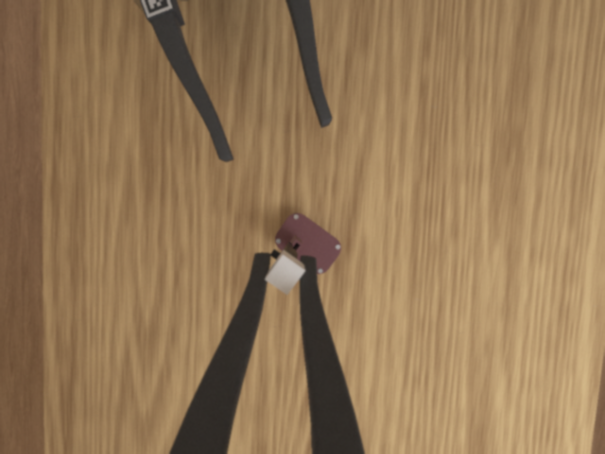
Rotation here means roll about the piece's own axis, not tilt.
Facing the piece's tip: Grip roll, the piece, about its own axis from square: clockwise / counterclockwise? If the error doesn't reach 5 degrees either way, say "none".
Counterclockwise
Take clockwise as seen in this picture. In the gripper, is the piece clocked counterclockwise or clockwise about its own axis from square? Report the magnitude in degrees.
Clockwise, 31 degrees
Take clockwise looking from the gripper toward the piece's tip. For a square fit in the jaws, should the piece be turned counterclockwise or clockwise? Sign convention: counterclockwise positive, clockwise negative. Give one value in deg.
31
